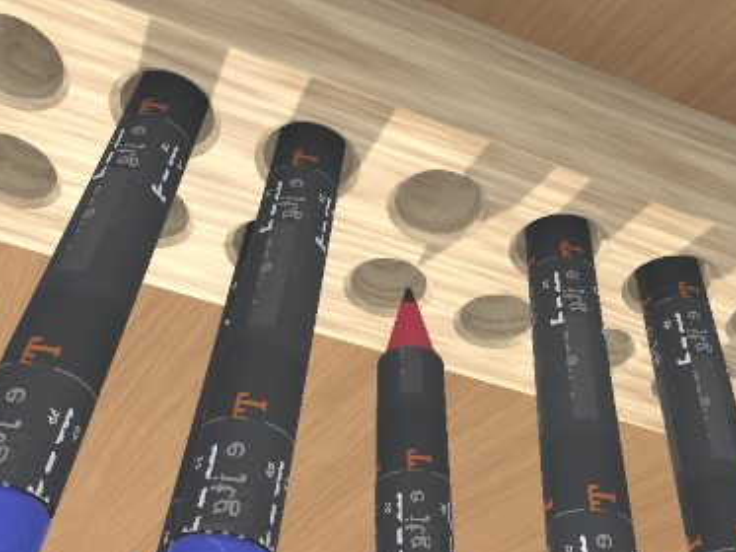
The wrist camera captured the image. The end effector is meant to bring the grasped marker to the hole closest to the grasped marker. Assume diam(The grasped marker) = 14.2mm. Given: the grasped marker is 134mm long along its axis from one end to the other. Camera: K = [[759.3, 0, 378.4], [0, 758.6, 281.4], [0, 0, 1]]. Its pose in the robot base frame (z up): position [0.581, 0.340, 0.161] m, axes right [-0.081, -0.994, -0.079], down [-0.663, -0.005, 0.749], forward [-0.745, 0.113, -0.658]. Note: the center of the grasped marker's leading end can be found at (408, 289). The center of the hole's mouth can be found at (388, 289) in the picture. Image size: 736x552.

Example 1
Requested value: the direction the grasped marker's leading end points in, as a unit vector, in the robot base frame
[0.01, 0.07, -1.00]

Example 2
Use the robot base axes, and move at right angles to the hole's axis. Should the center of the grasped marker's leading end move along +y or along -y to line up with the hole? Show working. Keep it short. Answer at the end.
Move right ≈ -4.8 mm, along [-0.12, -0.99, 0.00]
Move to the far side ≈ 5.4 mm, along [-0.99, 0.12, 0.00]
y: -4.8 × -0.99 + 5.4 × 0.12 = 5.4 mm
Answer: +y

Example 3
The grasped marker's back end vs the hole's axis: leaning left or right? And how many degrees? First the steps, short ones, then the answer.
Leading end at (408, 289)
50 mm back along its center line: (413, 492)
If it were straight, that would be at (394, 491)
The difference has a component of 18.5 px right
At about 5.34 px/mm, that's 18.5 / 5.34 = 3.5 mm
Its back end leans asin(3.5 / 50) = 4° that way, so its leading end points left
Answer: right, 4°

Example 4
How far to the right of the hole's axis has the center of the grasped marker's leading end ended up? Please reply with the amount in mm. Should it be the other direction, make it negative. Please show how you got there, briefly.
Leading end at (408, 289), hole at (388, 289)
Gap along the axis ≈ 4.3 mm
Pushed straight in, it lands at (409, 275)
Its miss has a component of 20.3 px right
Scale that way ≈ 4.22 px/mm
Offset = 20.3 / 4.22 = 4.8 mm
Answer: 4.8

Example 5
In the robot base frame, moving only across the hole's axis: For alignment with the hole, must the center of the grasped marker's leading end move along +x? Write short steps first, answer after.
Move right ≈ -4.8 mm, along [-0.12, -0.99, 0.00]
Move to the far side ≈ 5.4 mm, along [-0.99, 0.12, 0.00]
x: -4.8 × -0.12 + 5.4 × -0.99 = -4.8 mm
Answer: no

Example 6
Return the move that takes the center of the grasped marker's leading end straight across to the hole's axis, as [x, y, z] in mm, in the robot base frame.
[-4.8, 5.4, 0.0]

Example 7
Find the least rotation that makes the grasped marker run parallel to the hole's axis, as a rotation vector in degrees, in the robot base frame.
[-4, 0, 0]

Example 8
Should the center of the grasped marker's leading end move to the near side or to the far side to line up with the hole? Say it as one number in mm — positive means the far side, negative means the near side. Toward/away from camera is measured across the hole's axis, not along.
5.4

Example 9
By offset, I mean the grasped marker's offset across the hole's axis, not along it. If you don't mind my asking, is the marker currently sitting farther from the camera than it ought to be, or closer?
closer
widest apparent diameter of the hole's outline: 77 px
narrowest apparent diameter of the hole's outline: 50 px
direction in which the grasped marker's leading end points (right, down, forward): [0.01, -0.75, 0.66]
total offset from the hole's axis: 7.2 mm
